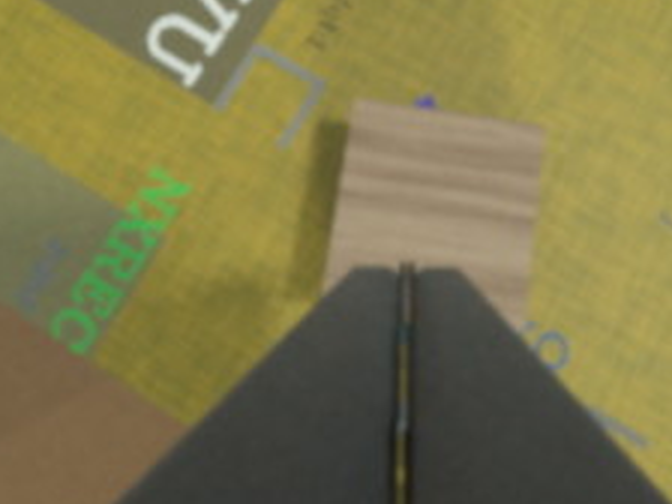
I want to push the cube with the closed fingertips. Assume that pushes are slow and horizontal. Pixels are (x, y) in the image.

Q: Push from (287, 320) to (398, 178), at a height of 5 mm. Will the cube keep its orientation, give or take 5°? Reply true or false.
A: false

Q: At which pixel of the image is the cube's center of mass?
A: (434, 215)

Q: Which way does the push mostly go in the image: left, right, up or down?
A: up
